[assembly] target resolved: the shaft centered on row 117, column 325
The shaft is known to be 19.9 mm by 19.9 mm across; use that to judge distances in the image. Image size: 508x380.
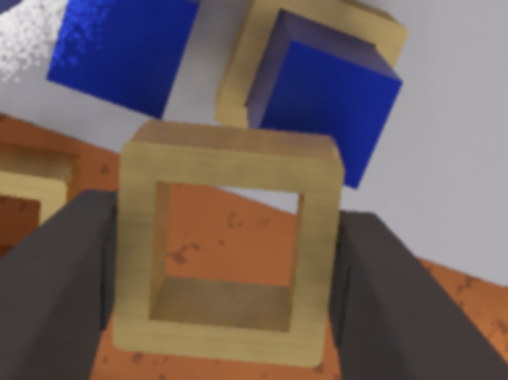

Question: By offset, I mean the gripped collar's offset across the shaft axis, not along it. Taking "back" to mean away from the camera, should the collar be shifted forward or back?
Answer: forward

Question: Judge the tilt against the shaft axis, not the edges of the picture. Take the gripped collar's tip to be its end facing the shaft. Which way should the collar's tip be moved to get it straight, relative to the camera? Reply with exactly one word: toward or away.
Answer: toward

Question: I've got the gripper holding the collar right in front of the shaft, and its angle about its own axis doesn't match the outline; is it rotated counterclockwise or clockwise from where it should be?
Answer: It's rotated 15.2° counterclockwise from where it should be.

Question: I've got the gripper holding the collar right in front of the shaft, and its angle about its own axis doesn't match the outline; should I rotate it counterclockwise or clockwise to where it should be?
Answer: Rotate it 15.2° clockwise.

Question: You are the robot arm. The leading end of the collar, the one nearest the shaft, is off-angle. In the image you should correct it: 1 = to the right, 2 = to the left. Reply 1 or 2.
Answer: 2

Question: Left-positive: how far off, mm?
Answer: 18.0 mm

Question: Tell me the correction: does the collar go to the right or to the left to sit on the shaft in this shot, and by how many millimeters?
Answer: To the right, 18.0 millimeters
